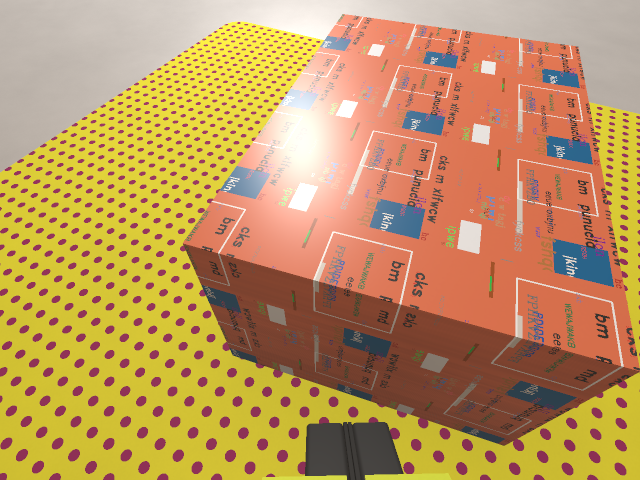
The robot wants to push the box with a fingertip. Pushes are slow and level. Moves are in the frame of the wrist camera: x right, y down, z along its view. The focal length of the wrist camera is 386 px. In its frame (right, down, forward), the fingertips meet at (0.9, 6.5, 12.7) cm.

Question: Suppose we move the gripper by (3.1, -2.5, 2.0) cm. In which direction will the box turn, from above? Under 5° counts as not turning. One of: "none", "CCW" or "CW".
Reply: CCW
